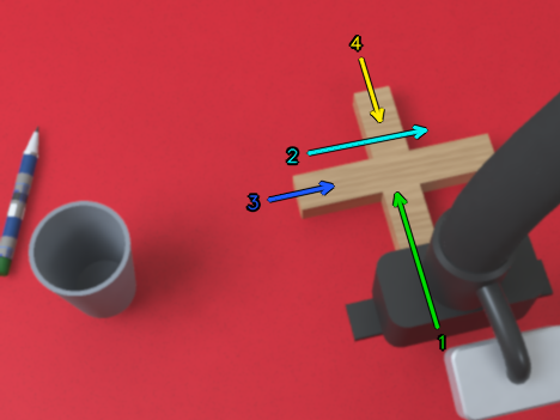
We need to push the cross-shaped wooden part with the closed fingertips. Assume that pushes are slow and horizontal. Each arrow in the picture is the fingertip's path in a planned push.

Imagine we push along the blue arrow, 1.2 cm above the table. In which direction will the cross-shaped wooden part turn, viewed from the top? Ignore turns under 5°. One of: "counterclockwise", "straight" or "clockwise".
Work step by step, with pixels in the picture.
The push goes from (269, 199) to (331, 186).
In the picture, it goes mostly right.
The center of mass is at (395, 176).
The push's line passes through the center of mass.
Pushing right, through the center of mass, slides it with almost no turn.
Answer: straight
